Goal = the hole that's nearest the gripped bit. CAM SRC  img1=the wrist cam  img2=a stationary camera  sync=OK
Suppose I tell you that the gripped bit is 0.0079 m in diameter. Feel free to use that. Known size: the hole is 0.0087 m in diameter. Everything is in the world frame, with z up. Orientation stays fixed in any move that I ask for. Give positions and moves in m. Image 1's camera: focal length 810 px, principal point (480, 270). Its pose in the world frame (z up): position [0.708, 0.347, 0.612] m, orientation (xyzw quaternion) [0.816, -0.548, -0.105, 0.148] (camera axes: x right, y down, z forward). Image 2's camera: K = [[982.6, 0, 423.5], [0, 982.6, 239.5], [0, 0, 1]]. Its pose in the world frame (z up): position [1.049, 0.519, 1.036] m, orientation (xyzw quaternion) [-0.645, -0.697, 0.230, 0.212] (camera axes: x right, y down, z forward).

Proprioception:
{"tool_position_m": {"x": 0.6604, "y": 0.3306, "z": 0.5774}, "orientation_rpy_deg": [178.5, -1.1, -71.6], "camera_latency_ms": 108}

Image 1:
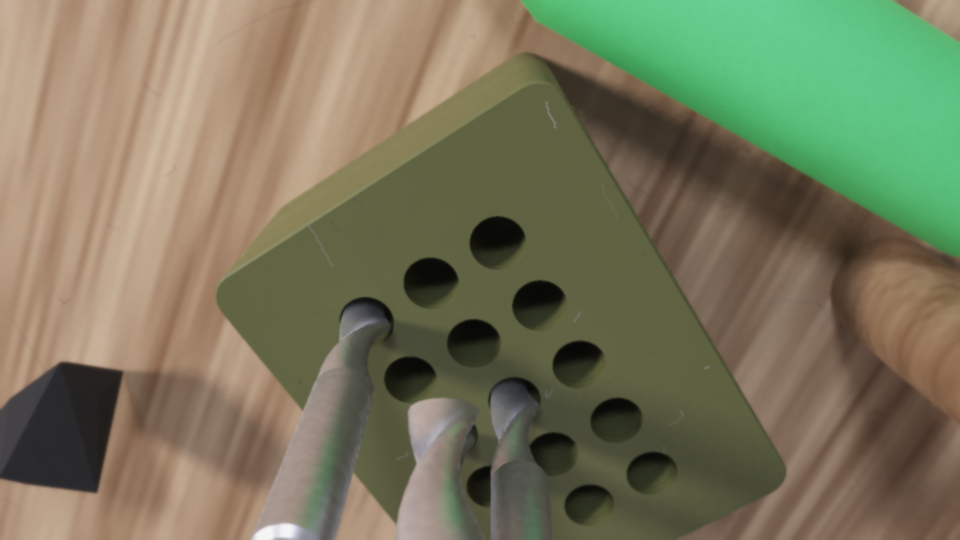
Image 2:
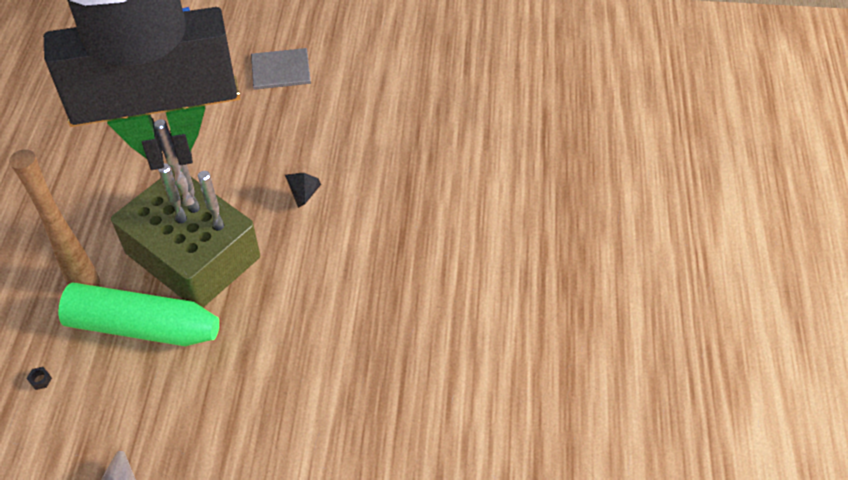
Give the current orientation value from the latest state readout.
[178.5, -1.1, -71.6]
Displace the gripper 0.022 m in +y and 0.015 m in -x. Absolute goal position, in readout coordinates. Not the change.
{"x": 0.6454, "y": 0.3526, "z": 0.5774}
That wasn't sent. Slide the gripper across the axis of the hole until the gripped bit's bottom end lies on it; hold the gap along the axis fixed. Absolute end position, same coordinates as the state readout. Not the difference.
{"x": 0.6590, "y": 0.3342, "z": 0.5774}
